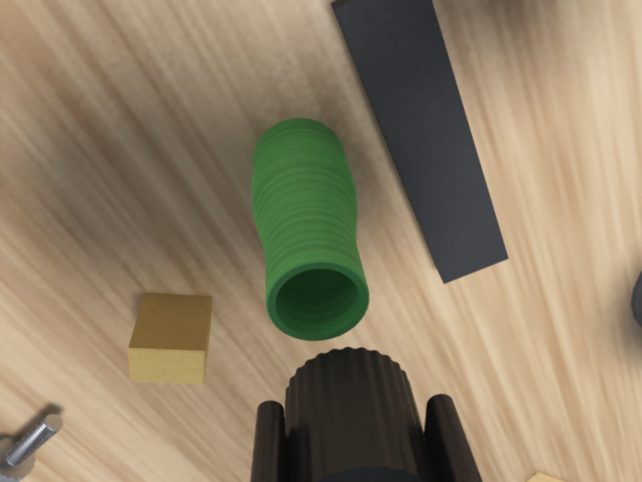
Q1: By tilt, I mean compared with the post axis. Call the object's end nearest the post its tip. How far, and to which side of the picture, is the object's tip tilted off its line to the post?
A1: 2° to the right
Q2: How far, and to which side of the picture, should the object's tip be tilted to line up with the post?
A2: 2° to the left
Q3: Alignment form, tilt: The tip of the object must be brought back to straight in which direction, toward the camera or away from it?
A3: The tip must be brought back 5° toward the camera.
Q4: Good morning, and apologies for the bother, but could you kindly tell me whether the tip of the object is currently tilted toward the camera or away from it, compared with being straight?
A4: Away
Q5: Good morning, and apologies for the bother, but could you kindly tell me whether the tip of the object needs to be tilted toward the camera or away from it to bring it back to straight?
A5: Toward
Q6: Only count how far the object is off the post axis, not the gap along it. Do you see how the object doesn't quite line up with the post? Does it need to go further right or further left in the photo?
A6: It needs to go further left.
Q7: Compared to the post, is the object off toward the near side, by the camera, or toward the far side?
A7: Toward the far side, 18.5 mm.
